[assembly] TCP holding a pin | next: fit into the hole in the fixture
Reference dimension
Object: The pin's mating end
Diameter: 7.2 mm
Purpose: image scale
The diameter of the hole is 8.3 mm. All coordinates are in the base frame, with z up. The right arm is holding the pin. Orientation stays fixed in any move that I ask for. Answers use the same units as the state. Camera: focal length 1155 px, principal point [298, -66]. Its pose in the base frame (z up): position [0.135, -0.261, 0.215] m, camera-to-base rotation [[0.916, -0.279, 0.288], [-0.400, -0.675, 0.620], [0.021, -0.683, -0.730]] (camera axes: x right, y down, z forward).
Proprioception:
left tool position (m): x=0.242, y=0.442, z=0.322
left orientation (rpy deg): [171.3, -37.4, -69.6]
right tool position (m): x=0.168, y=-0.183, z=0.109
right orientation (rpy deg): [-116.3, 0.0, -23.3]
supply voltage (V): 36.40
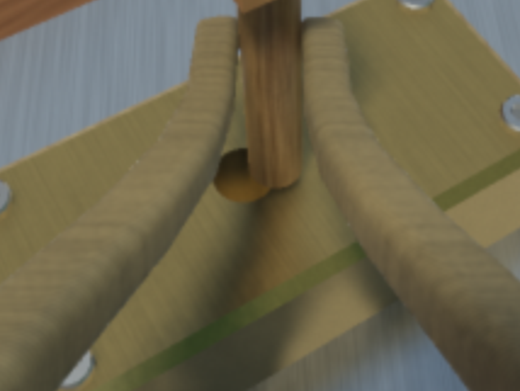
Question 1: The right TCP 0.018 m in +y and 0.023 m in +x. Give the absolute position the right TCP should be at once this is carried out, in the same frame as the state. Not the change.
x=0.191, y=-0.165, z=0.109
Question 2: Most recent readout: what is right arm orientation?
[-116.3, 0.0, -23.3]
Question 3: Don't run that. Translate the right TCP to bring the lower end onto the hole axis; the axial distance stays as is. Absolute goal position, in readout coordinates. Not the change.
x=0.164, y=-0.181, z=0.109
